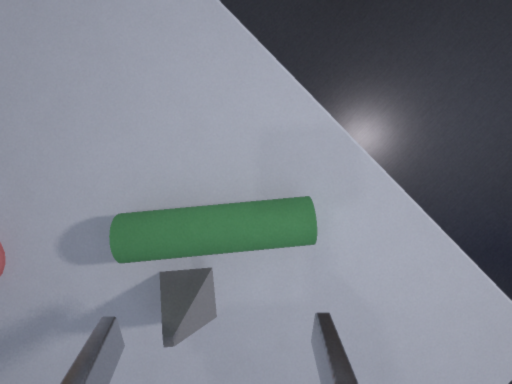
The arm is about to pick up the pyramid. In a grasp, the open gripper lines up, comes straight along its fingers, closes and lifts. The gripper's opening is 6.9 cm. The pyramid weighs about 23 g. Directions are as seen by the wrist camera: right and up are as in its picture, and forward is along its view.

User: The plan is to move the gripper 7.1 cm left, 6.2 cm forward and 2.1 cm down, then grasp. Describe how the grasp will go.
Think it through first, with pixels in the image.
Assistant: Open fingertips: (49, 315) and (170, 313)
Their height above the table: 2.8 cm
Way in: a finger hits the pyramid at (163, 347).
Answer: A finger hits the pyramid on the way in.

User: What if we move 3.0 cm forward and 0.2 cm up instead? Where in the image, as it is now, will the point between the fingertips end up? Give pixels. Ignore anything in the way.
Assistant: (226, 293)

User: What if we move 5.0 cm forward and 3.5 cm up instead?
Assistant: (230, 220)

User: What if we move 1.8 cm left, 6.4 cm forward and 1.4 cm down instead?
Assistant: (201, 301)
